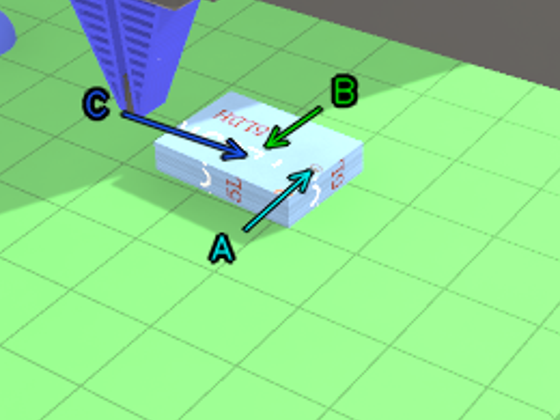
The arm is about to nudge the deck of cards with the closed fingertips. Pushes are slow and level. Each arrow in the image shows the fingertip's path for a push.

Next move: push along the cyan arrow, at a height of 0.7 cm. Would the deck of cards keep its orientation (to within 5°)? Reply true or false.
false
